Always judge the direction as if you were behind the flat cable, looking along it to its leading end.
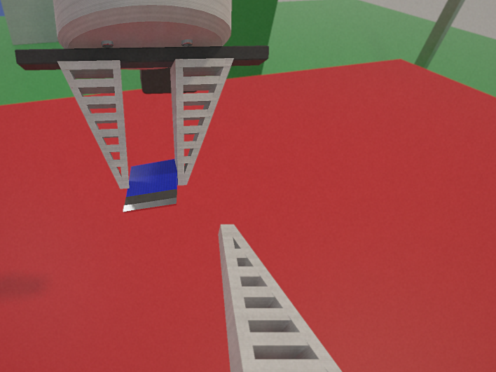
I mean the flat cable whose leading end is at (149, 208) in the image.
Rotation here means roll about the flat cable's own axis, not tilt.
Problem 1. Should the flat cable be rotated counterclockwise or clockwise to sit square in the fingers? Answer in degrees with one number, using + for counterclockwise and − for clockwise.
15
